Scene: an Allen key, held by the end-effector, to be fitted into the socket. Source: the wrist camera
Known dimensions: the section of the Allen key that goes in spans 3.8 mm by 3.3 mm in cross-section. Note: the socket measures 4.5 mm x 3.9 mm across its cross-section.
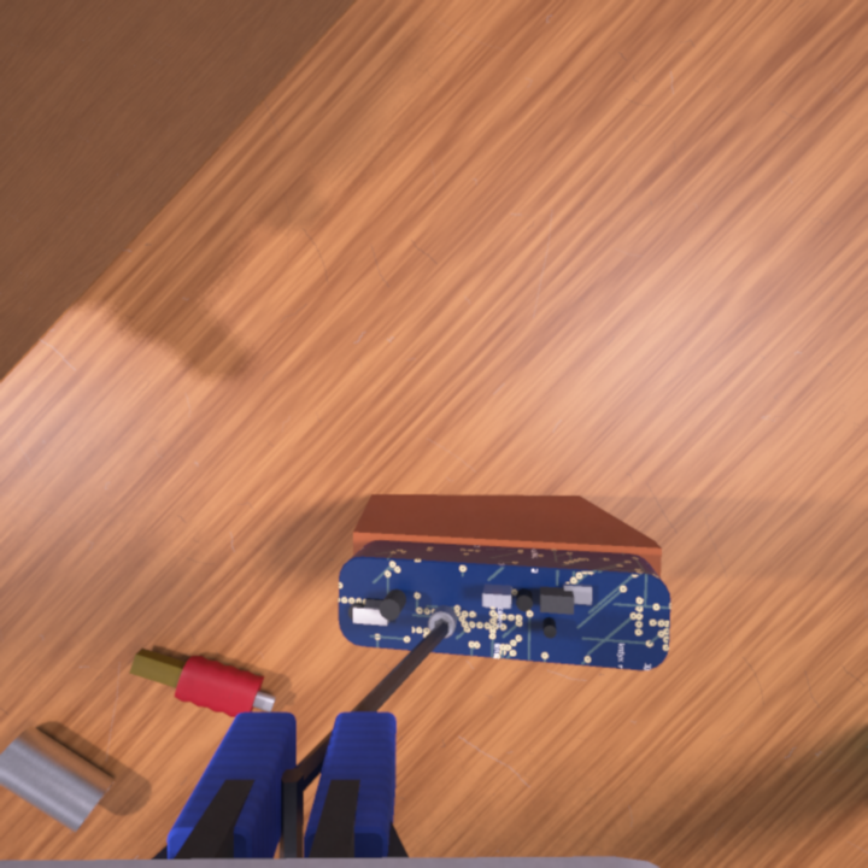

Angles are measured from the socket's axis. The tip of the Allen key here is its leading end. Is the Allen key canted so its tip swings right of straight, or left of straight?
Right

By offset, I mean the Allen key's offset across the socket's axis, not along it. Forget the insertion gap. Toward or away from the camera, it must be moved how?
Away from the camera

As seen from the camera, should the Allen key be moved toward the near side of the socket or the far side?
far

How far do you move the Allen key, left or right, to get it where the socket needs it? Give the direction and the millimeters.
1 mm left

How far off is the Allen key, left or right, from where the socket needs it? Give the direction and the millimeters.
1 mm right
